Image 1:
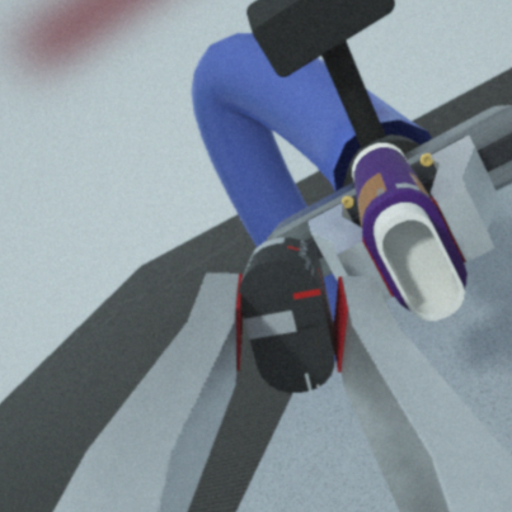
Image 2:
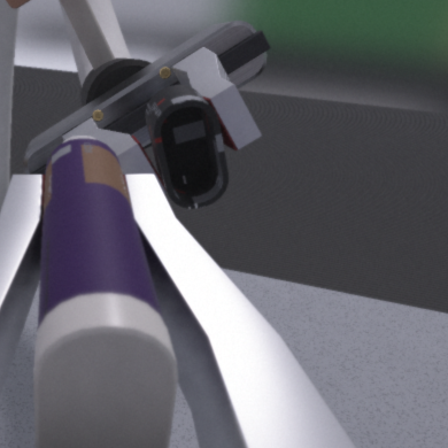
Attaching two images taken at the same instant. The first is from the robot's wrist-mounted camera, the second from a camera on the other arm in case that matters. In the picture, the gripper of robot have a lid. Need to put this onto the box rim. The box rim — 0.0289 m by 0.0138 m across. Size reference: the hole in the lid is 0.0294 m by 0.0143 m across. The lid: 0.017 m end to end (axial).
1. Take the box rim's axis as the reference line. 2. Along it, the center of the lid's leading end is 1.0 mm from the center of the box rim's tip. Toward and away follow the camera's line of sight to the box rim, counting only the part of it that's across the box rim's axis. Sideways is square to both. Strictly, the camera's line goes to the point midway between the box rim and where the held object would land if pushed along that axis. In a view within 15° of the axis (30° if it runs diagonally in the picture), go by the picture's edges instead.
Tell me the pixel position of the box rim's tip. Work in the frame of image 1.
[420, 268]
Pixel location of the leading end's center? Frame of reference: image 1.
[291, 300]
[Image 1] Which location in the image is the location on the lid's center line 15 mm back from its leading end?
[287, 326]
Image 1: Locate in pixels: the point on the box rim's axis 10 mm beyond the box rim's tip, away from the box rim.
[427, 284]
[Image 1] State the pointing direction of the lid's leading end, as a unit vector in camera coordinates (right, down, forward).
[0.08, -0.40, 0.91]
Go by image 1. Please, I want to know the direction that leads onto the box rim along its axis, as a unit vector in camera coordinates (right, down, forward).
[0.08, -0.40, 0.91]
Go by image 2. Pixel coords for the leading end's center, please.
[192, 157]
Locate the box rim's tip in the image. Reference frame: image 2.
[80, 183]
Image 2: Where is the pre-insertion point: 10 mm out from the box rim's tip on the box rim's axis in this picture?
[79, 170]
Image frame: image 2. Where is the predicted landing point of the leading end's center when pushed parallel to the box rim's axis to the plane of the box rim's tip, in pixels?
[193, 158]
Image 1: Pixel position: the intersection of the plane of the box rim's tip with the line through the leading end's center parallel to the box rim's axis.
[292, 298]
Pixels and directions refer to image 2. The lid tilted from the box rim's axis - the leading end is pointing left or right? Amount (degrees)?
0.0 deg
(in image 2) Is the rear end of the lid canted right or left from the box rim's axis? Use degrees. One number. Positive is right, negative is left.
0.0
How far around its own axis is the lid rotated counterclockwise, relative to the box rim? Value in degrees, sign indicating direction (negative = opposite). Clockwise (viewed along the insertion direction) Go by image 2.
-16.9
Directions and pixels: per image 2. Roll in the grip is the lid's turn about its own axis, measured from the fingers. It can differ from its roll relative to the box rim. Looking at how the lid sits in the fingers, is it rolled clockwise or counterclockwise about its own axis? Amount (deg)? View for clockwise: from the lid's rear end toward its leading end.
Counterclockwise, 15.1 deg
